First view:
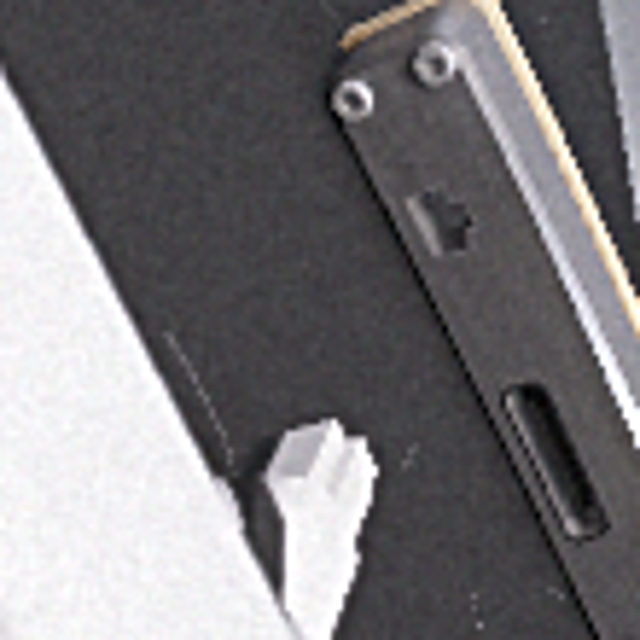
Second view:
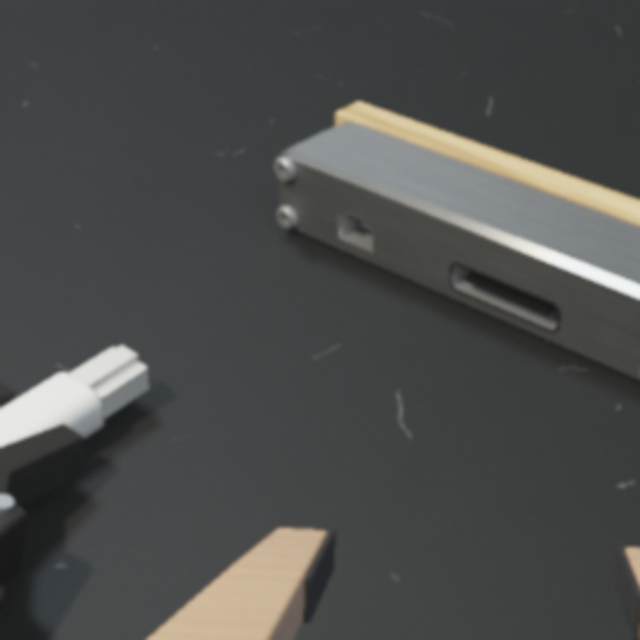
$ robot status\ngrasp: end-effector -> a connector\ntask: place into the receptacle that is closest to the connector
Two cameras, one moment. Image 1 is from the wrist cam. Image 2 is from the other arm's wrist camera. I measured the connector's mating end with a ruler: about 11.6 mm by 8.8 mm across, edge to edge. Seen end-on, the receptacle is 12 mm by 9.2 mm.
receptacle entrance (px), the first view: (439, 223)
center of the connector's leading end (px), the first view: (330, 462)
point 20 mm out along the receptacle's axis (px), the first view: (420, 268)
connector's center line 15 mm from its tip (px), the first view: (299, 530)
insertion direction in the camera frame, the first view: [0.28, -0.51, 0.82]
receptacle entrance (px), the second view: (355, 234)
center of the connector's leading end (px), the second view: (131, 367)
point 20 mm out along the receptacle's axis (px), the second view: (308, 261)
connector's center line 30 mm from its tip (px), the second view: (29, 433)
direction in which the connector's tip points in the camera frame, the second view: [0.58, -0.44, 0.68]
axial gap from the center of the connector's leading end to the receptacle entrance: 82 mm
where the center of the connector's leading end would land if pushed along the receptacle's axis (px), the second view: (355, 237)
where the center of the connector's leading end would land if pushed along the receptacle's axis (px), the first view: (433, 225)
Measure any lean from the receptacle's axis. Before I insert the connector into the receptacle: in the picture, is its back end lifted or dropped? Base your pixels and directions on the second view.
Dropped
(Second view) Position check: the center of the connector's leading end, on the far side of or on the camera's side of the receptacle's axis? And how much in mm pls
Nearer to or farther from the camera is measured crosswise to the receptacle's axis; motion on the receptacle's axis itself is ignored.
far side, 1 mm
